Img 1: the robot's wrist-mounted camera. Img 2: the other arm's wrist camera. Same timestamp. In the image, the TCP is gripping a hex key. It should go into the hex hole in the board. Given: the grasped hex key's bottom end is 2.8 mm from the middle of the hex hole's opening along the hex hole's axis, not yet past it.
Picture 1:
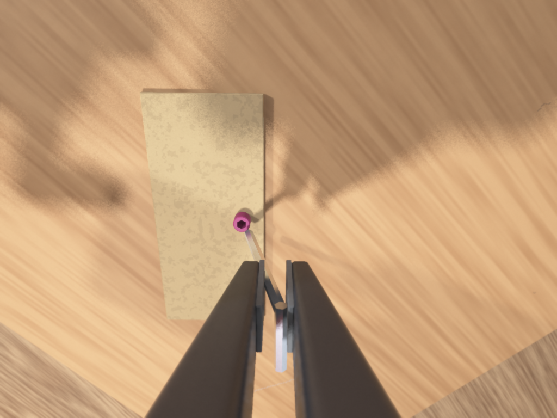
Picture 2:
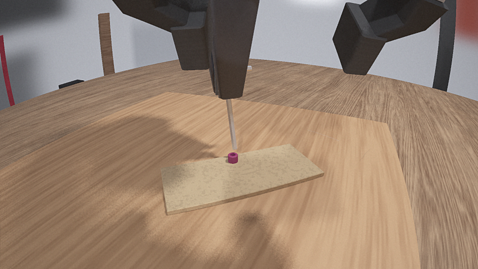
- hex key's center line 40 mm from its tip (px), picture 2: (228, 100)

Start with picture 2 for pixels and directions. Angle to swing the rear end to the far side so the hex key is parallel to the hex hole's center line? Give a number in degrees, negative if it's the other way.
-12

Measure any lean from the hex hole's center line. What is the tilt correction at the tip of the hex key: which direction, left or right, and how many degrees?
Left, 6°

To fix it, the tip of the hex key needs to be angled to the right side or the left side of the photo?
It needs to be angled to the left side.
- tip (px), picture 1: (248, 233)
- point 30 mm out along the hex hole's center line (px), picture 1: (234, 254)

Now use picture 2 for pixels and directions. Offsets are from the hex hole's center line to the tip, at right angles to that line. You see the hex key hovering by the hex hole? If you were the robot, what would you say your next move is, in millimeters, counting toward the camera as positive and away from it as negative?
+4.3 mm

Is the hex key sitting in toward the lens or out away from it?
out
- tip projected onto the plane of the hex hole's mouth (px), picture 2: (235, 152)
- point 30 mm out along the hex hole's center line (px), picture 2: (231, 120)
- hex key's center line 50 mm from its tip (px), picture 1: (271, 288)

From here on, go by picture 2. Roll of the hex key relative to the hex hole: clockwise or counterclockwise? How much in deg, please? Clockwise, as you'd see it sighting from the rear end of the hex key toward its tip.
Unclear from this view: somewhere between 24 deg clockwise and 5 deg counterclockwise. A closer look or another angle would help.
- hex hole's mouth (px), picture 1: (241, 224)
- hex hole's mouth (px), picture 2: (232, 154)
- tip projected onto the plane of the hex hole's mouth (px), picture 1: (248, 230)
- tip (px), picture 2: (235, 149)

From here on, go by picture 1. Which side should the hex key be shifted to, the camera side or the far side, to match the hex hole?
The camera side, 2.4 mm.

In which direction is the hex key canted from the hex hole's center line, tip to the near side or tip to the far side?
far side

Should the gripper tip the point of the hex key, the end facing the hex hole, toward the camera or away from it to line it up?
Toward the camera

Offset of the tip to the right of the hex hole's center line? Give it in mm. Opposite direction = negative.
4.0
